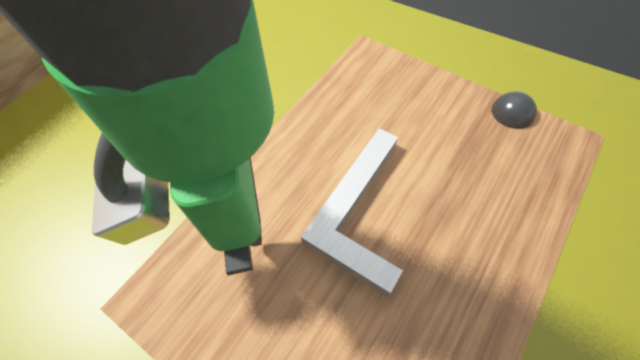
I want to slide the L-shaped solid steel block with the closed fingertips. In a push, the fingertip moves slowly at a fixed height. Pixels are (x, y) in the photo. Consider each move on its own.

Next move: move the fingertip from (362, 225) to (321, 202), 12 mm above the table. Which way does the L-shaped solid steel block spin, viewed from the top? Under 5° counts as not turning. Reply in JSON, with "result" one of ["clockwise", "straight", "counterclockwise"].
{"result": "clockwise"}

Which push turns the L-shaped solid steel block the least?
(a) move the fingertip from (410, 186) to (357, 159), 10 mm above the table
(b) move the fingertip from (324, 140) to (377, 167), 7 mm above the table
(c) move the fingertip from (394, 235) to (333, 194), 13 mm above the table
(c)

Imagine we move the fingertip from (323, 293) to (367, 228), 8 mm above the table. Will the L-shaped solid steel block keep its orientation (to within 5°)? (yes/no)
no

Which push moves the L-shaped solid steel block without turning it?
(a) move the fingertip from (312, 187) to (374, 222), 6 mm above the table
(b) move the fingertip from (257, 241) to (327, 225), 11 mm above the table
(a)

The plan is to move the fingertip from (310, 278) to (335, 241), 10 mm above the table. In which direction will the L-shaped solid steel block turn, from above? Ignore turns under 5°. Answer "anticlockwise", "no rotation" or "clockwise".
no rotation

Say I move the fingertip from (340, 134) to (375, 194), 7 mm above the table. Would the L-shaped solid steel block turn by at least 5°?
Yes

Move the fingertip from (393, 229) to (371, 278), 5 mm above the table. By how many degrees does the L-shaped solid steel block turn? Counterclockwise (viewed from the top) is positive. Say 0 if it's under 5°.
-13

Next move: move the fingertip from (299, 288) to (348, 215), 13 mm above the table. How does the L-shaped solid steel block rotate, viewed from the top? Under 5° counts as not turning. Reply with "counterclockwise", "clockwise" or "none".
none

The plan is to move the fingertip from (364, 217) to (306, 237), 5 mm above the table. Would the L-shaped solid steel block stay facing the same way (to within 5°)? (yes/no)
no

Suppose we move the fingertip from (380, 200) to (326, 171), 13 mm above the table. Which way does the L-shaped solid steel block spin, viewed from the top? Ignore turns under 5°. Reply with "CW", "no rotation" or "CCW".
CCW

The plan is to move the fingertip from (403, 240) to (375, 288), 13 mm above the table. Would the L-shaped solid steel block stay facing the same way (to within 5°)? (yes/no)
no

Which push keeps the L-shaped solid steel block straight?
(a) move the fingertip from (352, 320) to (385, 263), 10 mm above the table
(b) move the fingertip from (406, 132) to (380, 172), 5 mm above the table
(b)
